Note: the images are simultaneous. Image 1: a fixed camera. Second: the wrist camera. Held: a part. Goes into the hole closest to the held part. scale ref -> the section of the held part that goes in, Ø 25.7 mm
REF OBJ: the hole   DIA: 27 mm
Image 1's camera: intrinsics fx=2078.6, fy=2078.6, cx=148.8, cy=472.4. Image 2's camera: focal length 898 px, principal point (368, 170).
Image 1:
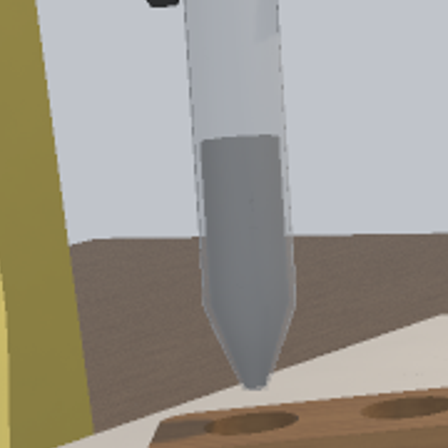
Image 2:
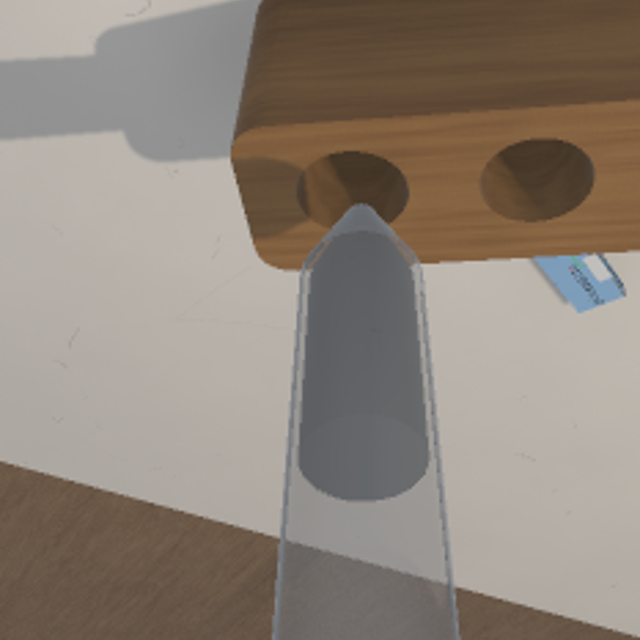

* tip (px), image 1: (255, 390)
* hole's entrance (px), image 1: (250, 423)
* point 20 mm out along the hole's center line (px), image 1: (242, 352)
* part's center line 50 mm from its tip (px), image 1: (243, 208)
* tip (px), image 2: (360, 215)
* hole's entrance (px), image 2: (352, 193)
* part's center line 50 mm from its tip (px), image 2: (362, 376)
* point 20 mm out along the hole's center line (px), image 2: (350, 256)
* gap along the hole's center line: 8.9 mm
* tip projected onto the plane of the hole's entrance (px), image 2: (361, 188)
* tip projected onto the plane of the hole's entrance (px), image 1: (259, 421)
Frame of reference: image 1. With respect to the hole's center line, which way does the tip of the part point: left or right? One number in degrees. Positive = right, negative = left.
-2.9
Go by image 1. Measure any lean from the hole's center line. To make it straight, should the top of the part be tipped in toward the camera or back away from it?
It should be tipped 8.7 degrees in toward the camera.
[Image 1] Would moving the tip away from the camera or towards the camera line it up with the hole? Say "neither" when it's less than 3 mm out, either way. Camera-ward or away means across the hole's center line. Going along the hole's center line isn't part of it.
neither
